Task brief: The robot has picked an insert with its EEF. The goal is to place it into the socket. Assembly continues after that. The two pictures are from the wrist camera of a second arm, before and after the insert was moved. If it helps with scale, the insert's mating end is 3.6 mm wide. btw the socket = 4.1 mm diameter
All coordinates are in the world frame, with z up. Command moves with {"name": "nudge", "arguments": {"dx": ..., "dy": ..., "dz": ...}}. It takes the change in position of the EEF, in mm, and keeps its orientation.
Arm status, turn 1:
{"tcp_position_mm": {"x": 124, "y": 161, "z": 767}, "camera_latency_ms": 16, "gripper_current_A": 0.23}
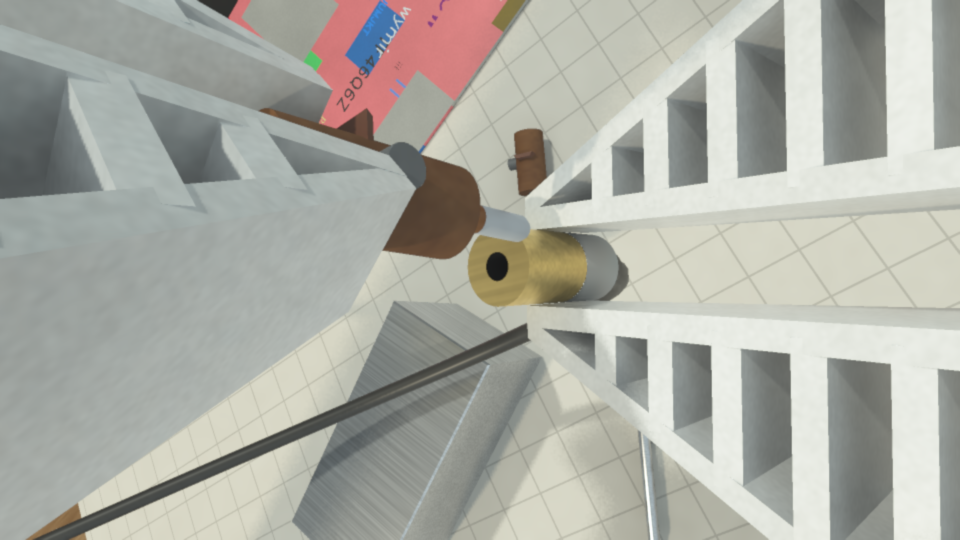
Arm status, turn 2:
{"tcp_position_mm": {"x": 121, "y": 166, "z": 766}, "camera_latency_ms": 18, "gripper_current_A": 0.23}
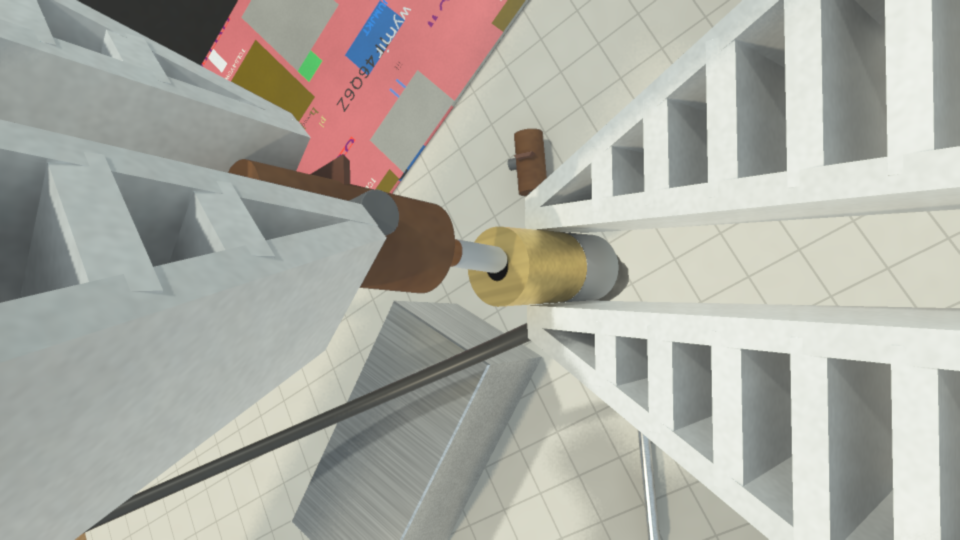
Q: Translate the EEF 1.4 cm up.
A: {"name": "nudge", "arguments": {"dx": 0, "dy": 0, "dz": 14}}
